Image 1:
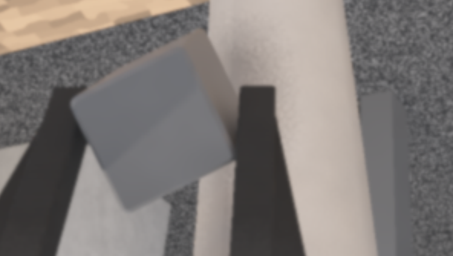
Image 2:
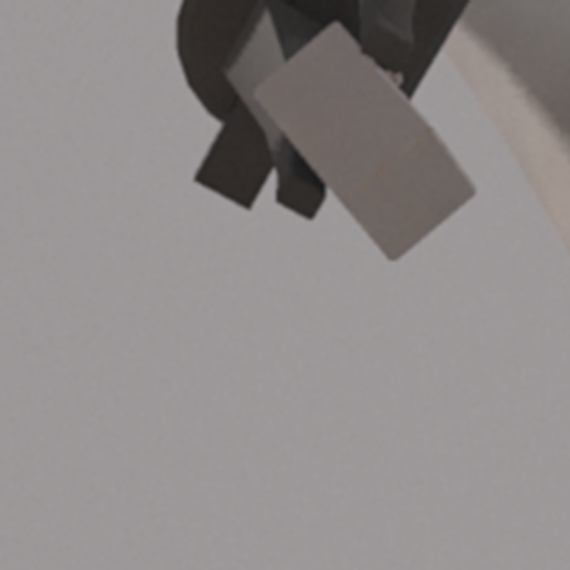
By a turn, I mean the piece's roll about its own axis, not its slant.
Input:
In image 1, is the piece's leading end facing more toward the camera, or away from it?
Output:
Away

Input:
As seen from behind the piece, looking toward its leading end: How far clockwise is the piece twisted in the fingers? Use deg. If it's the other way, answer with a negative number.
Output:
-26
